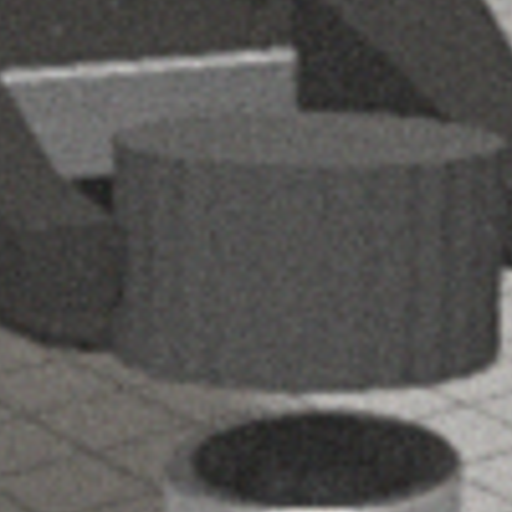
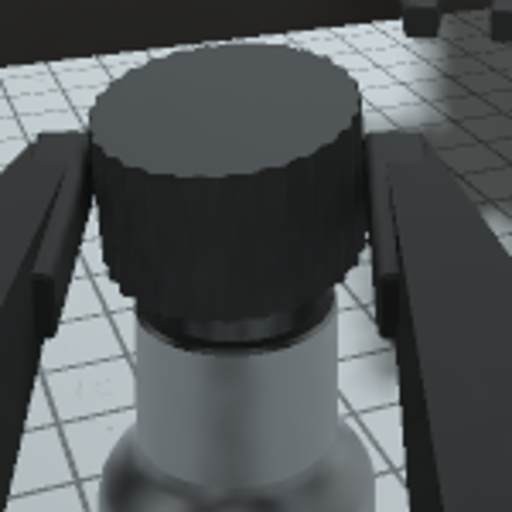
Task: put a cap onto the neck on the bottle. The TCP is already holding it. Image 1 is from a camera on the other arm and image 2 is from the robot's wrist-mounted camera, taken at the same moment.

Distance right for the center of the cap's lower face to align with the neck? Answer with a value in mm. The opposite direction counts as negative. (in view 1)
0.6
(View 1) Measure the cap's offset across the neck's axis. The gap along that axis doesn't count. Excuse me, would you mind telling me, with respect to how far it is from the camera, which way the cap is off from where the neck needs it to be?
Too far from the camera
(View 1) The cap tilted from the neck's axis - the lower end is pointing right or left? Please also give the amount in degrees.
Left, 2°
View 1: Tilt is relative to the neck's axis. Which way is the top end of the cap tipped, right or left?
It's tipped right.
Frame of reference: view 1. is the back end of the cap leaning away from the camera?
yes
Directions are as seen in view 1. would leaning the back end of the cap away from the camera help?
no
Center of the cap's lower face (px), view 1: [305, 353]
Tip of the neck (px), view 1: [313, 458]
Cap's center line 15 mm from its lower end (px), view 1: [308, 190]
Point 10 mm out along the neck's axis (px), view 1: [312, 356]
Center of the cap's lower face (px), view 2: [236, 236]
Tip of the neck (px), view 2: [236, 295]
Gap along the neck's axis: 9.6 mm
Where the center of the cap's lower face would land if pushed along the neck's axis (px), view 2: [236, 303]
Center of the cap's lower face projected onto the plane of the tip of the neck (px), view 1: [306, 450]
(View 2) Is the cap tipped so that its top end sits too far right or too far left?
left
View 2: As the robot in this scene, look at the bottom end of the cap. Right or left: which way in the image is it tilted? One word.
right
